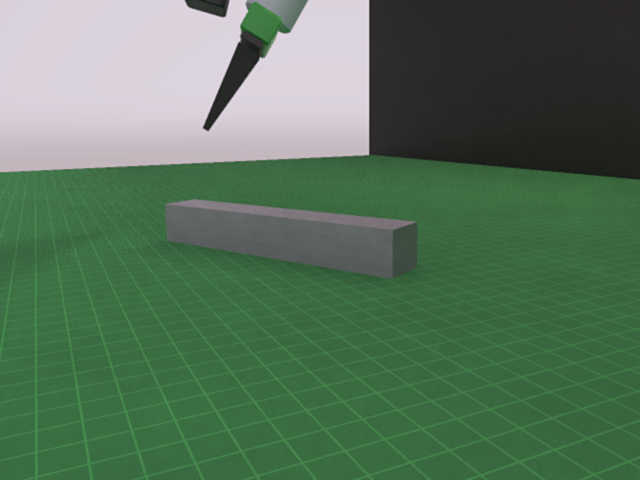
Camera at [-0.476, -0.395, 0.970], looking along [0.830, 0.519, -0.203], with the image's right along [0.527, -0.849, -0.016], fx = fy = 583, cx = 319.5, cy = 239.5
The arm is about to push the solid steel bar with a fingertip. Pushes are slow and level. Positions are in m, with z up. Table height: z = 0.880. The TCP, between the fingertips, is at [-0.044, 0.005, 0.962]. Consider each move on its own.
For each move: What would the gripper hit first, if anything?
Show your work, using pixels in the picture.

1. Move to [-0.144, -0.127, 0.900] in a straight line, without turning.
Path of the gripper's tip: [205, 129] to [251, 218]
Height above the table: 0.082 m to 0.020 m
After 0.161 m, a finger hits the solid steel bar at [242, 206].
Answer: The solid steel bar

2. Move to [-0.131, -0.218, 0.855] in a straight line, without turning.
Path of the gripper's tip: [205, 129] to [369, 288]
Height above the table: 0.082 m to -0.025 m
After 0.198 m, a finger hits the table at [321, 240].
Answer: The table

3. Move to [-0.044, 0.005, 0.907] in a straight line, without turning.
Path of the gripper's tip: [205, 129] to [208, 185]
Height above the table: 0.082 m to 0.027 m
Nothing is in the way.
Answer: Nothing
